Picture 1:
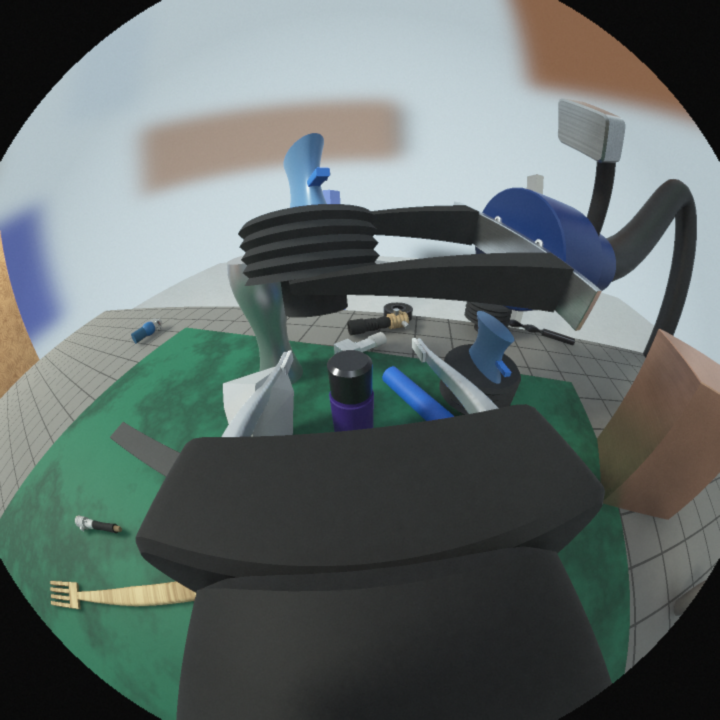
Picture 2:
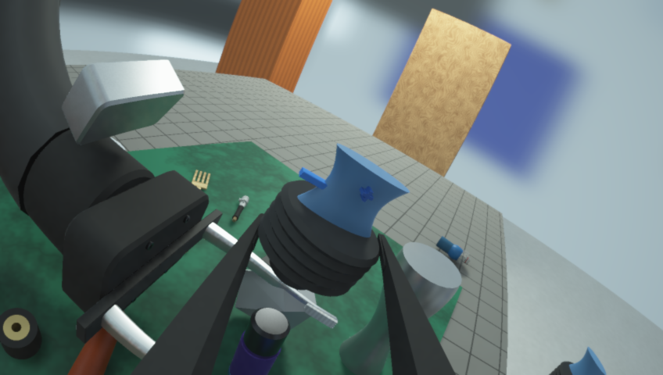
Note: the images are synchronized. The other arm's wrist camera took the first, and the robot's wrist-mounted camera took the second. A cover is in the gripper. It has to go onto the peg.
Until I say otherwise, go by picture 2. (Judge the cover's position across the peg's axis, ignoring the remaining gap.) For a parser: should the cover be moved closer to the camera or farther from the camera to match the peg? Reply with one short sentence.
It should be moved closer to the camera.
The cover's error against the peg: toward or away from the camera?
Away
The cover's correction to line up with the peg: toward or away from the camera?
Toward
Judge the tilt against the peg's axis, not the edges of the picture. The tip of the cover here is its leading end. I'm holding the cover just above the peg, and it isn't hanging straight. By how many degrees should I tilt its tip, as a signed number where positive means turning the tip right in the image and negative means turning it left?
12°
